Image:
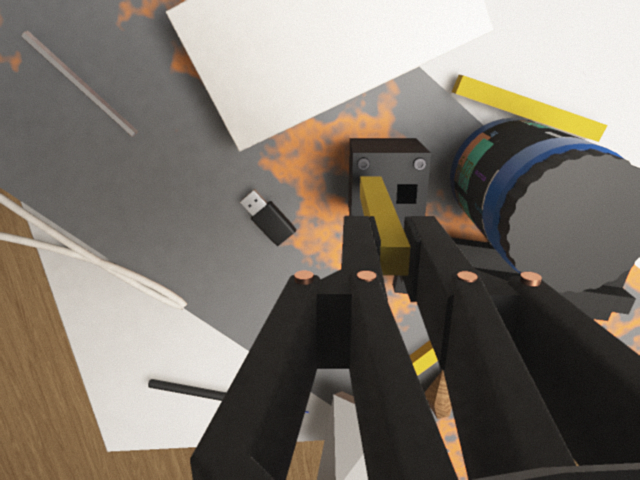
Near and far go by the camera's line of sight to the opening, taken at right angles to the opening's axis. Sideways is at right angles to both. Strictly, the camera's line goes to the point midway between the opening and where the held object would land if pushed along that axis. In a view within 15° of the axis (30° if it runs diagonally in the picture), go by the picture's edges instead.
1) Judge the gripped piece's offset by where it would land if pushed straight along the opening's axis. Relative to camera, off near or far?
Near
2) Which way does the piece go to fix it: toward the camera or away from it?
Away from the camera, 15.5 mm.
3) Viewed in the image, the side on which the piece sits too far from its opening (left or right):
Left
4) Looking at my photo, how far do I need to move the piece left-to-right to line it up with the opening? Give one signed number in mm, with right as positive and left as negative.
+15.4 mm
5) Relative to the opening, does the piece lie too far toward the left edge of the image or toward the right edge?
It lies too far toward the left edge.
